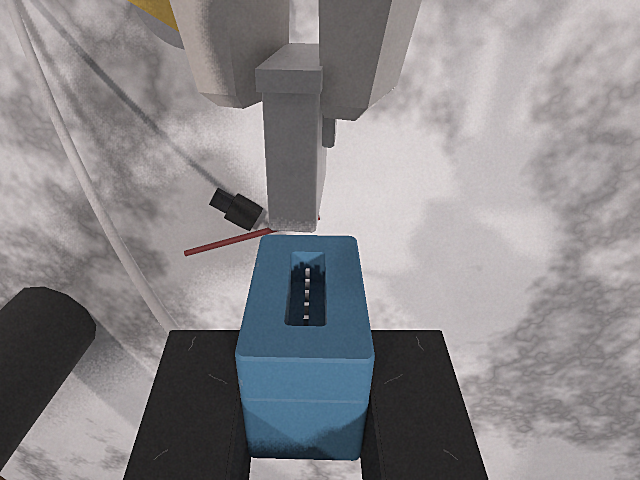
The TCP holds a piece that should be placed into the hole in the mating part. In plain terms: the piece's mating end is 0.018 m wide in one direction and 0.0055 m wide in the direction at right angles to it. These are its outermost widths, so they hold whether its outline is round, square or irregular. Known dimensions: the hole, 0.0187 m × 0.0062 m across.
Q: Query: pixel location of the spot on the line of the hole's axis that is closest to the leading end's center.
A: [307, 190]
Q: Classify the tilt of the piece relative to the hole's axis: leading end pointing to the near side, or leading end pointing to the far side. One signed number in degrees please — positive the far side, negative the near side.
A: 0
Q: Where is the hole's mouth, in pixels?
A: [307, 284]
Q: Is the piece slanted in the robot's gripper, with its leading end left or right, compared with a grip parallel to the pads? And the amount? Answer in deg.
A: 1° left
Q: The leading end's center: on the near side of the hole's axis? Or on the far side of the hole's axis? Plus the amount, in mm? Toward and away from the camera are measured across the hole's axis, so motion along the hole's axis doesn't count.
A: 2.5 mm to the near side
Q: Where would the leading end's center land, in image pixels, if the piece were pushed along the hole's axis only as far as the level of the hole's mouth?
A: [301, 294]
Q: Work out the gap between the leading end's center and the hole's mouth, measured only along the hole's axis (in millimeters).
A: 16.7
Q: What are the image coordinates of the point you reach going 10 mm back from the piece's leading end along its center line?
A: [301, 123]
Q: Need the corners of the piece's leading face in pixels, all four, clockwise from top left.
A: [290, 170], [326, 172], [315, 234], [268, 231]
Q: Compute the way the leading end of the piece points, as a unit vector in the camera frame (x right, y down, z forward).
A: [0.00, 0.84, 0.54]
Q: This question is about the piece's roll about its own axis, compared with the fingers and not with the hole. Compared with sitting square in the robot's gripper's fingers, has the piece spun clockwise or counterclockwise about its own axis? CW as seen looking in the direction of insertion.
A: counterclockwise
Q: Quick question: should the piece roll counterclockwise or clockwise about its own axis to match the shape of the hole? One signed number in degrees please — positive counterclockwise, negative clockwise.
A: 5
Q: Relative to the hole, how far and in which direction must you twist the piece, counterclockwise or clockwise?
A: Twist it 5° counterclockwise.
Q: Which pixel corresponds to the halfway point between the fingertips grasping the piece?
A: [301, 103]
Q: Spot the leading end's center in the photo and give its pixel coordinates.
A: [301, 198]
